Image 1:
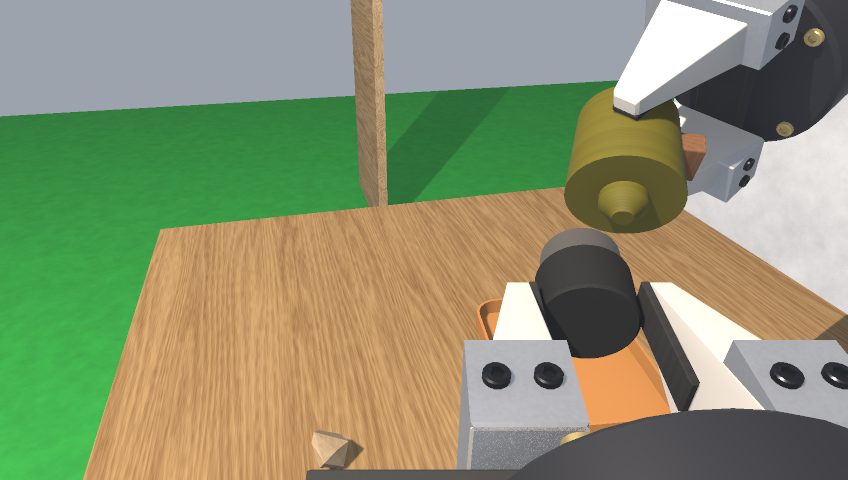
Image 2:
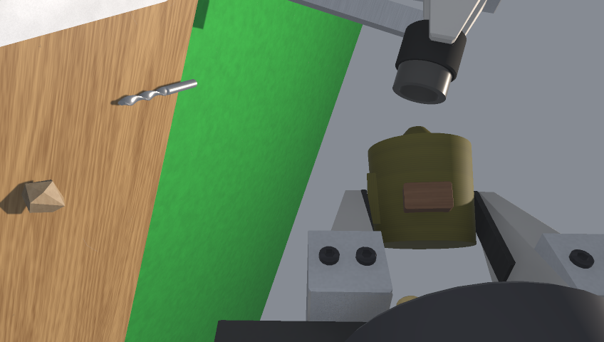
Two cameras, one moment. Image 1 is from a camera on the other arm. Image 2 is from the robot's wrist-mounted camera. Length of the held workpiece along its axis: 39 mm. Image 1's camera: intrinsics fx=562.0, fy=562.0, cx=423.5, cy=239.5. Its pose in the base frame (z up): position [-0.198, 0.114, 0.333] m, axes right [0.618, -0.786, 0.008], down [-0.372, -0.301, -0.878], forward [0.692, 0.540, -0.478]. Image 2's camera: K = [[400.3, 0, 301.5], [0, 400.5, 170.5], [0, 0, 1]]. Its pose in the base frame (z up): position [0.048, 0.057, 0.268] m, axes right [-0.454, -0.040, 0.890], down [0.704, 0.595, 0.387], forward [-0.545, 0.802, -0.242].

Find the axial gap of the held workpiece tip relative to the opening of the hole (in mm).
17.1
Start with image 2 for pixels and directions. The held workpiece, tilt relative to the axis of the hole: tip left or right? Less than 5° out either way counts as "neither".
left
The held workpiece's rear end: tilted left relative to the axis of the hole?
no
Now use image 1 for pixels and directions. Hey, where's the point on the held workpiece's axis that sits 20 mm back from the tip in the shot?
(625, 166)
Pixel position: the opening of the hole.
(579, 259)
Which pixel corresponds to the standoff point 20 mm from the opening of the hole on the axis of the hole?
(574, 217)
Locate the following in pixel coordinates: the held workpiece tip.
(622, 218)
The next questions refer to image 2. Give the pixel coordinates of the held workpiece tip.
(416, 129)
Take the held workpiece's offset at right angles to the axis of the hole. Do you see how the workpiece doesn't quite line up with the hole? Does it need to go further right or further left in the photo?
It needs to go further left.
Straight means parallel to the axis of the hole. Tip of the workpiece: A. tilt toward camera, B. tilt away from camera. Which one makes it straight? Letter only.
A
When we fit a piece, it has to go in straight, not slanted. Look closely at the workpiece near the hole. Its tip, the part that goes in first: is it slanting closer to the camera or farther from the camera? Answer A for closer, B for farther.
B
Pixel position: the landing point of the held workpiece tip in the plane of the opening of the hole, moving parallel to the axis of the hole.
(429, 82)
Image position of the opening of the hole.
(418, 93)
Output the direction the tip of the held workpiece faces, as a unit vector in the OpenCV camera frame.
[0.02, -0.96, 0.27]
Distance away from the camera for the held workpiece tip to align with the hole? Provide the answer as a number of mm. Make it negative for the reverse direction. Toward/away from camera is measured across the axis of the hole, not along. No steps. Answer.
12.6
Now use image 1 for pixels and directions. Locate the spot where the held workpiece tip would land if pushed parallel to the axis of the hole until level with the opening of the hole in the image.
(632, 255)
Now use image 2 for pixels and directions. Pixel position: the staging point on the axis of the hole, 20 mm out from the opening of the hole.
(404, 143)
